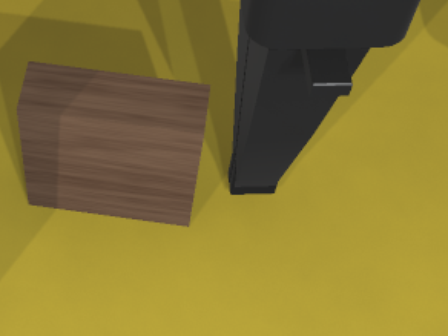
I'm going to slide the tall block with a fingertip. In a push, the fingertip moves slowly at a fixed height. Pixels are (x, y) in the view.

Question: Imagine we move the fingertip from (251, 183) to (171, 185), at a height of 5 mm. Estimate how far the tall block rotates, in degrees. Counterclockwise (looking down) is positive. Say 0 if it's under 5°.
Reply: 0
